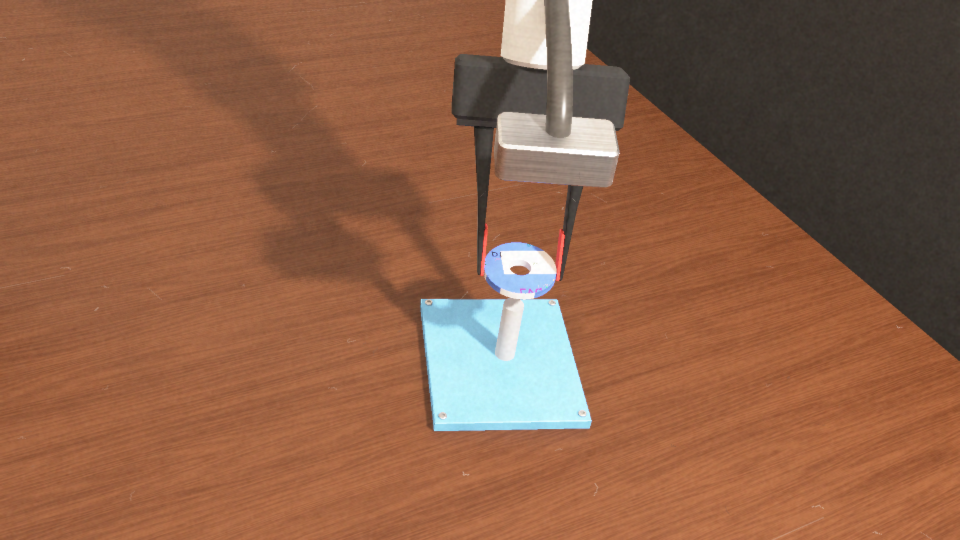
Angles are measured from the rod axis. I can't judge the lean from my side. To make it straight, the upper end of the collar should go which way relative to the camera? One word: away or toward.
away

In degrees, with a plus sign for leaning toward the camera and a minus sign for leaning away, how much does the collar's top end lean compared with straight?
+6°

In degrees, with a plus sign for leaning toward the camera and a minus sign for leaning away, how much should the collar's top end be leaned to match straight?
-6°
